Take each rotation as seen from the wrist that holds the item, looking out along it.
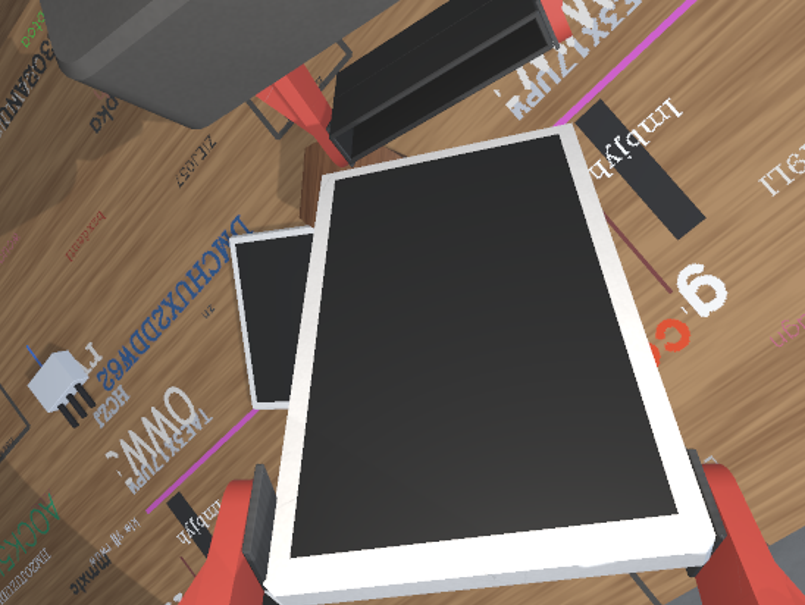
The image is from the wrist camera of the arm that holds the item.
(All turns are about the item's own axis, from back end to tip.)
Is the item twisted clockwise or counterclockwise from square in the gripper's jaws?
counterclockwise
